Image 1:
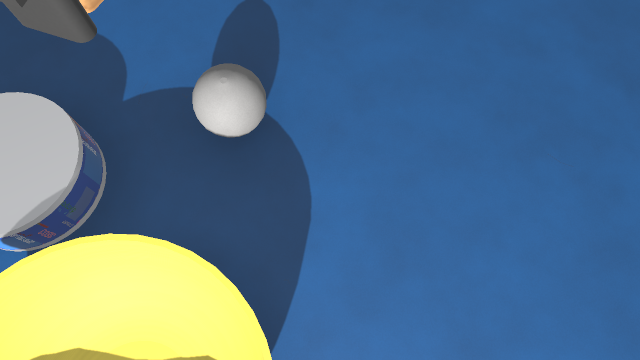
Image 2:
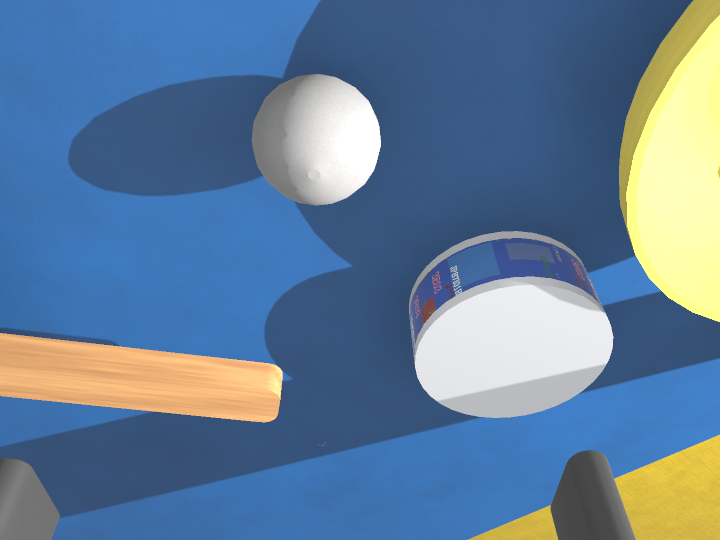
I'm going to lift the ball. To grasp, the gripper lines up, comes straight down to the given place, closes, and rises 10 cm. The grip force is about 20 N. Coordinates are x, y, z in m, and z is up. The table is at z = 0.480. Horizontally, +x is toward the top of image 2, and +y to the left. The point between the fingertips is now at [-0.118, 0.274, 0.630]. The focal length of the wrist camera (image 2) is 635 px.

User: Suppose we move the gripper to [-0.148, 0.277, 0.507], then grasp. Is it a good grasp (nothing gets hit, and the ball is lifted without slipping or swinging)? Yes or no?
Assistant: No

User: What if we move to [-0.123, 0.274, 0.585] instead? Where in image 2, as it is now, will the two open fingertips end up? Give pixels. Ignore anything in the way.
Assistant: [115, 345] and [510, 340]

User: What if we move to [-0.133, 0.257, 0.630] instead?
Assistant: [146, 525] and [619, 519]

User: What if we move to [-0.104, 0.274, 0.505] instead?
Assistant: [167, 129] and [472, 128]

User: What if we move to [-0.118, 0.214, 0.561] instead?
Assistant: [342, 268] and [702, 264]

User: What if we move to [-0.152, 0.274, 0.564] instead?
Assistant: [156, 357] and [483, 354]
